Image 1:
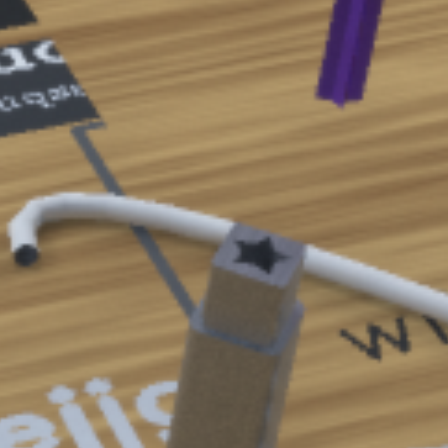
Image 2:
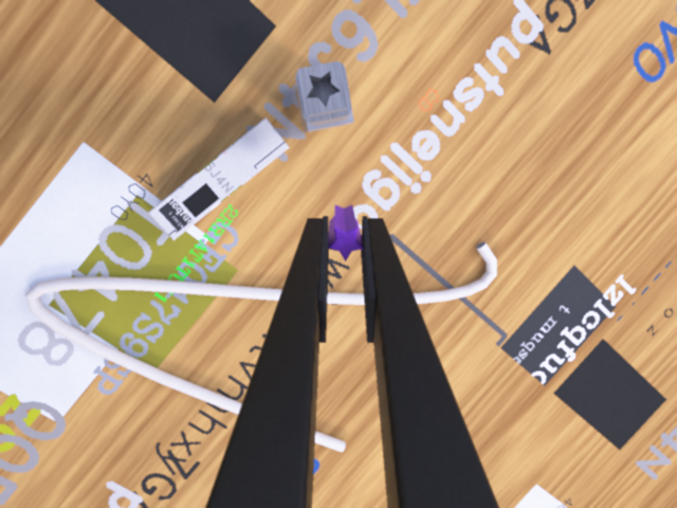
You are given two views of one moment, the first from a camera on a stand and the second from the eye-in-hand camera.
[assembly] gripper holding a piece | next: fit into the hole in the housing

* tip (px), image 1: (337, 96)
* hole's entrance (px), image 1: (259, 254)
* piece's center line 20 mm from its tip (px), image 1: (354, 10)
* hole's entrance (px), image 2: (322, 88)
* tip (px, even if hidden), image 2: (343, 216)
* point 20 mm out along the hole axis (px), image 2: (320, 81)
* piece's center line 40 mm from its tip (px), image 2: (345, 242)
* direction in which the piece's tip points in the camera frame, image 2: [0.00, -0.25, 0.97]
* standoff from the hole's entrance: 11 mm
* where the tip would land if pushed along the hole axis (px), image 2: (343, 211)
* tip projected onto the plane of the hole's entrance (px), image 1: (327, 141)

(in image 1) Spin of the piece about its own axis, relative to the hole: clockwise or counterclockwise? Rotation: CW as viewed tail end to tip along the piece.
clockwise

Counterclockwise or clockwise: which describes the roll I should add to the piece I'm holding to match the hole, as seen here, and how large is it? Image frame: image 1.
Counterclockwise, 10°.

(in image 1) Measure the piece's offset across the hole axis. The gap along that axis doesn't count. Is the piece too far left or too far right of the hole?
right

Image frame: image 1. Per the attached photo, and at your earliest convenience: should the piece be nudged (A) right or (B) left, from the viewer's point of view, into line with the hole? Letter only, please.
B

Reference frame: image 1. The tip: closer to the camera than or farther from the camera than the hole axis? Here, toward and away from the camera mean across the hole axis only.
farther
